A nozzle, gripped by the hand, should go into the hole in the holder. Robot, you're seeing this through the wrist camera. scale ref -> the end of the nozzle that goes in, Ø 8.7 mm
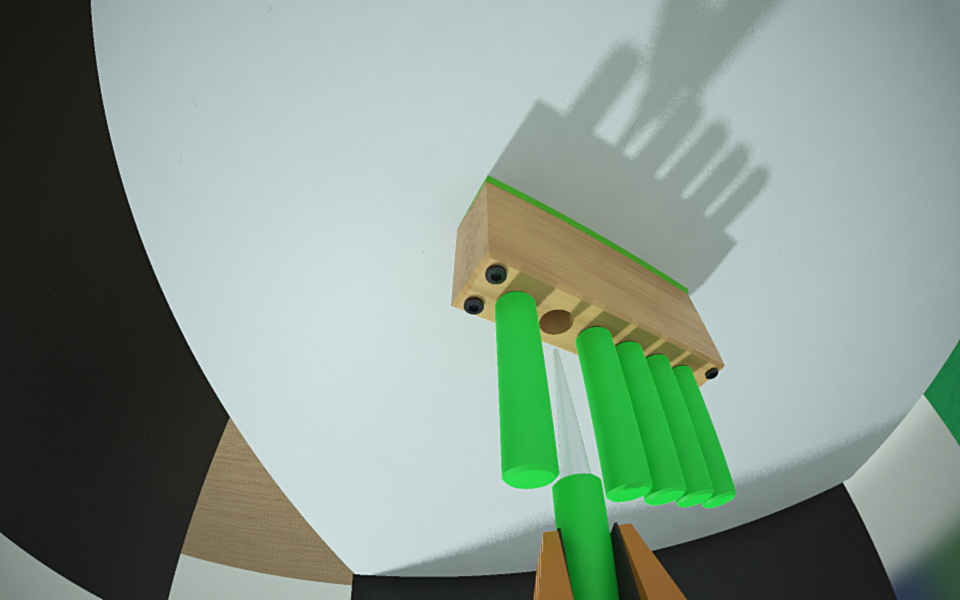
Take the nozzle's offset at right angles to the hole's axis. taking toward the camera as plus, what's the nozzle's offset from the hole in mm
-5 mm
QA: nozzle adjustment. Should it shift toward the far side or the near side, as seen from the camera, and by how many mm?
Near side, 5 mm
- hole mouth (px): (556, 322)
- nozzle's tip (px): (555, 349)
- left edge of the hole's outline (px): (539, 325)
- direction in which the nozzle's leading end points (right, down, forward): [0.00, -0.67, 0.74]
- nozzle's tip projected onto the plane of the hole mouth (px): (552, 333)
